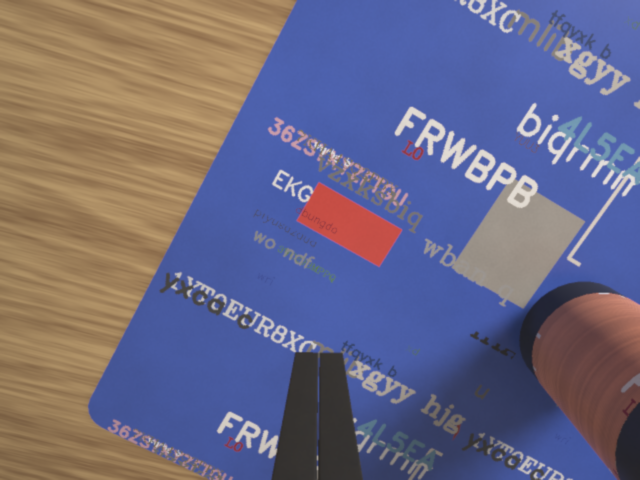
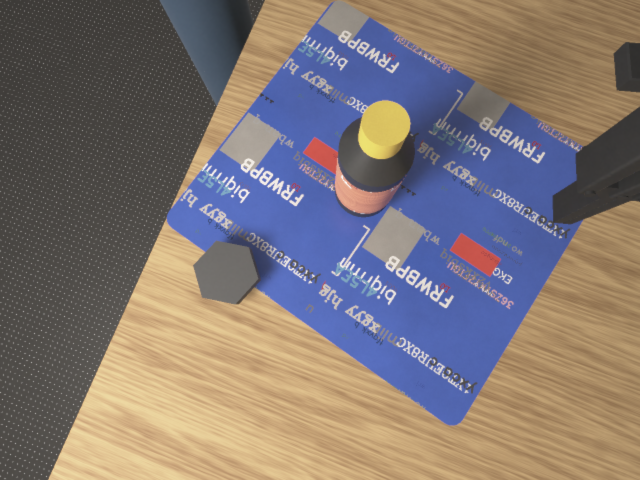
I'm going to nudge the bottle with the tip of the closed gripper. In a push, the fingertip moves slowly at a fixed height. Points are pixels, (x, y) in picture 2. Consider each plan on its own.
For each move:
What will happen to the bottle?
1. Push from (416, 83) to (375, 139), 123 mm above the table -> It starts to tip over.
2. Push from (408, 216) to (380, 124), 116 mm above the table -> It starts to tip over.
